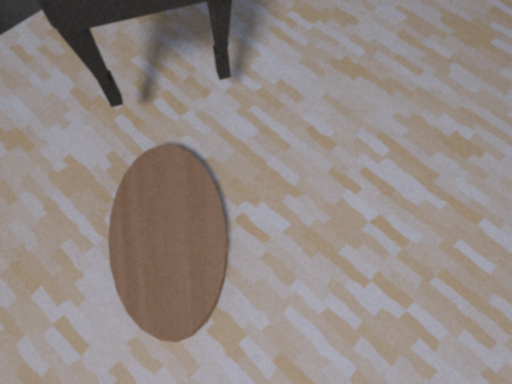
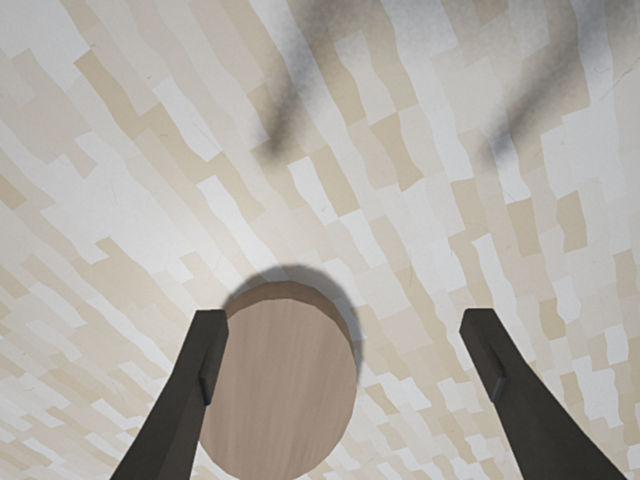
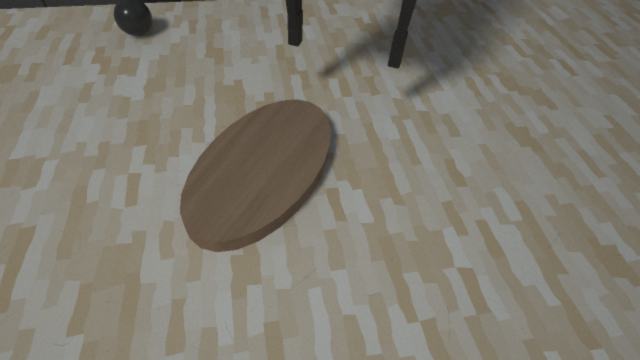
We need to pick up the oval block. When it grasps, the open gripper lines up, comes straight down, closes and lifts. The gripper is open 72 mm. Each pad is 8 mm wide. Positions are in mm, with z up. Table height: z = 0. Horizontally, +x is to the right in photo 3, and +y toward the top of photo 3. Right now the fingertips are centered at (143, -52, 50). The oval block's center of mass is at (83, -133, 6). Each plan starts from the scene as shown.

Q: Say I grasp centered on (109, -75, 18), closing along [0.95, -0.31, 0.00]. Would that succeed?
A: No.

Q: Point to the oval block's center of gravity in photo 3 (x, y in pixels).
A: (262, 165)

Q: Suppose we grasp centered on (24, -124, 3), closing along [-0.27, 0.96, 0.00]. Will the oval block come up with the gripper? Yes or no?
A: No
